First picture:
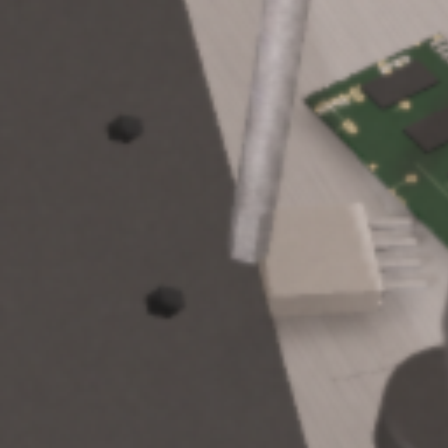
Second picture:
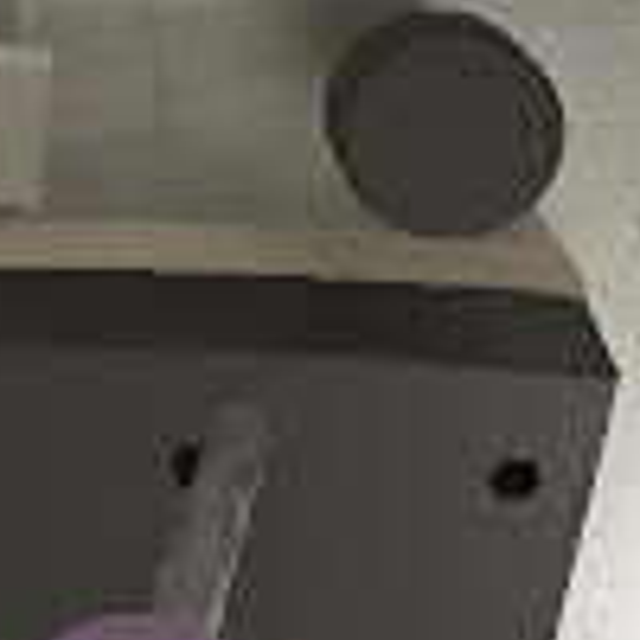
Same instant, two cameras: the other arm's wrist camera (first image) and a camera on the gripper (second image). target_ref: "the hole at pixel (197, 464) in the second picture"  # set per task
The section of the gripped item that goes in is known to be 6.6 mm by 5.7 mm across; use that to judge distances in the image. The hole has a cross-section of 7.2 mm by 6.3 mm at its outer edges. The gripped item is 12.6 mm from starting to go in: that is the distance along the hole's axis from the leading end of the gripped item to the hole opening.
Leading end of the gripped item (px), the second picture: (242, 427)
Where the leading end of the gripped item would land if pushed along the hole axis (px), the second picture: (232, 371)
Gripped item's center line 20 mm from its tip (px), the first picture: (264, 146)
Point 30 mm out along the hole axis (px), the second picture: (217, 612)
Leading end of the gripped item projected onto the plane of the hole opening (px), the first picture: (250, 301)
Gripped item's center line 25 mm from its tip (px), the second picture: (216, 507)
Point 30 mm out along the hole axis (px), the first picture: (150, 180)
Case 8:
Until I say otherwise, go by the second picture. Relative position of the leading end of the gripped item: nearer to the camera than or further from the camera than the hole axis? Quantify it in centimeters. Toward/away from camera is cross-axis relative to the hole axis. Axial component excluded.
1.3 cm nearer
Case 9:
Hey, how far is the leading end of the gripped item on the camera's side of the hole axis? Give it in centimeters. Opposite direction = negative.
+1.3
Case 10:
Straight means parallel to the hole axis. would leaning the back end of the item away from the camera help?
yes
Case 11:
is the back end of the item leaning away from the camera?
no
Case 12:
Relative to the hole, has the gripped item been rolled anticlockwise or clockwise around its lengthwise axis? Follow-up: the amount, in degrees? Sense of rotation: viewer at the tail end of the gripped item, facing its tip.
0 degrees
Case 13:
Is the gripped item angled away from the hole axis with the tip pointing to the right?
Yes
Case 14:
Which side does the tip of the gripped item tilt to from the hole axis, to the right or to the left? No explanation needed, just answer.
Right
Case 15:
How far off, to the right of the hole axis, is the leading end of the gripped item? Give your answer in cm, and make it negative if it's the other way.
+0.6
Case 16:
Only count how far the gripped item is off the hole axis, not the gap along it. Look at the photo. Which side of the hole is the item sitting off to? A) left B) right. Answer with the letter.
B
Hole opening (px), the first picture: (165, 302)
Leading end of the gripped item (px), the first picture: (247, 252)
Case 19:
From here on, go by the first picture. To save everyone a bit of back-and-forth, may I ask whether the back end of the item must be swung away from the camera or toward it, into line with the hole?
Toward
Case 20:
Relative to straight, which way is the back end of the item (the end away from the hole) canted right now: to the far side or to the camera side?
Far side
